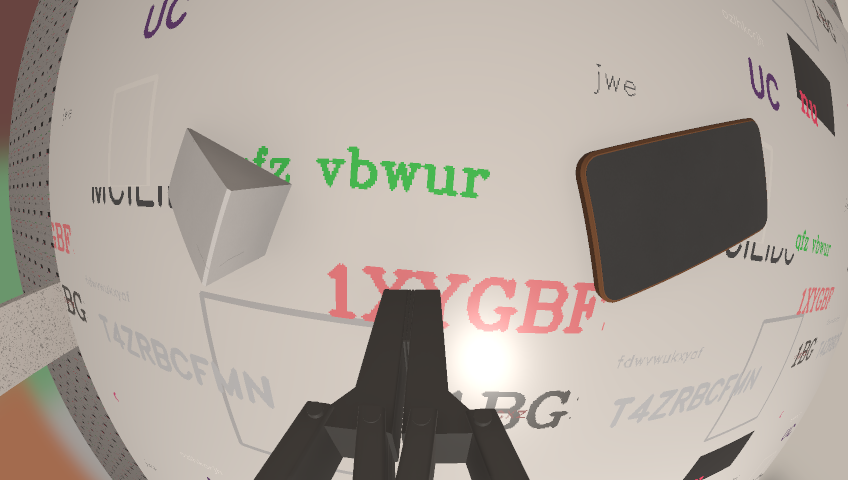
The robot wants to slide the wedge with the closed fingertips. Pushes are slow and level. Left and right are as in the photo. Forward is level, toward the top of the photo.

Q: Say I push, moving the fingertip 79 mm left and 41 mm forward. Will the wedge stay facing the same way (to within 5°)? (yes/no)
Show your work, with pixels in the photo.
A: The push goes from [412, 310] to [233, 212].
In the photo, it goes mostly left.
The center of mass is at [217, 200].
The push's line passes through the center of mass.
Pushing left, through the center of mass, slides it with almost no turn.
Answer: yes
